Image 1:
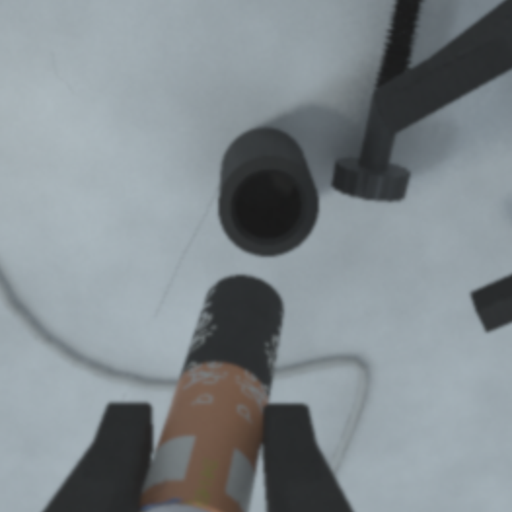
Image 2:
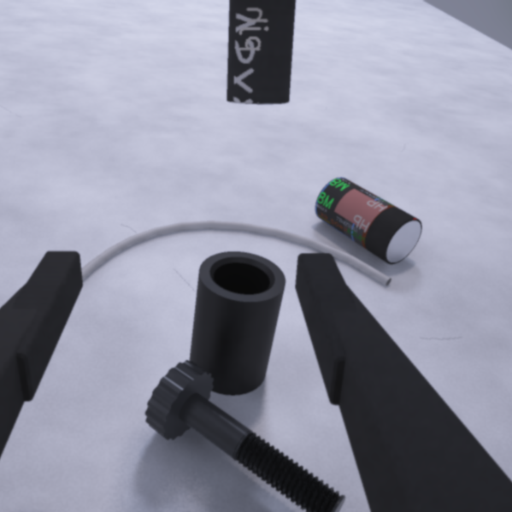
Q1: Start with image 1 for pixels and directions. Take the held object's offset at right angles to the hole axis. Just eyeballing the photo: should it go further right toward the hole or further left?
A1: It should go further right.
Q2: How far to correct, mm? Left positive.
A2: -8.1 mm
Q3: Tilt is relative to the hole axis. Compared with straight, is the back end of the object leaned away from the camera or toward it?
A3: Away from the camera
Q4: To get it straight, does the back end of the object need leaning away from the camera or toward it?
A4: Toward the camera
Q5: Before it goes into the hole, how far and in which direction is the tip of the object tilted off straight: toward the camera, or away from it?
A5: 10° toward the camera
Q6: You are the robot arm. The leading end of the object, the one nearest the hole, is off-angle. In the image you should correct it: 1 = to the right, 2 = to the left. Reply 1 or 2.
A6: 2
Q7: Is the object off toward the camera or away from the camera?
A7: away from the camera
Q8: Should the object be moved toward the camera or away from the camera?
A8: toward the camera
